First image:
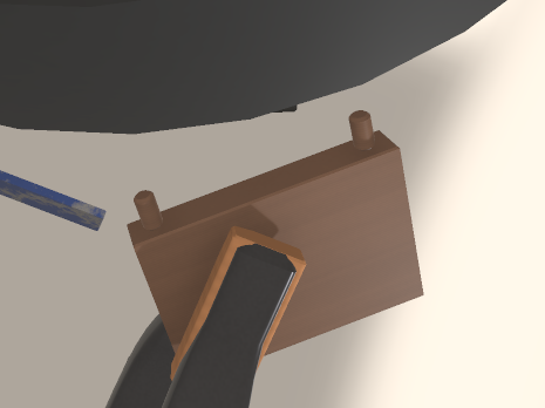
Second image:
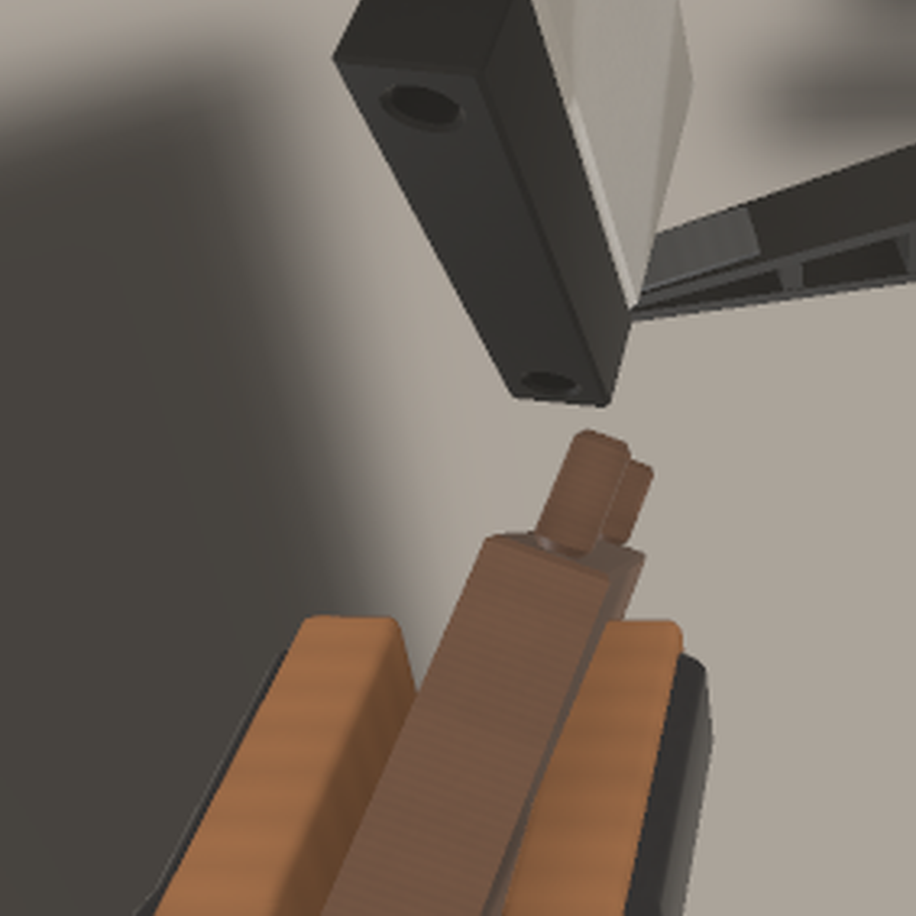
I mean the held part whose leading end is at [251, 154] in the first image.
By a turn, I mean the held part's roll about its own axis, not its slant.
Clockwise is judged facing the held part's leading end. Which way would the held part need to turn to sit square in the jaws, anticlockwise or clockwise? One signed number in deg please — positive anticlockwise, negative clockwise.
-10
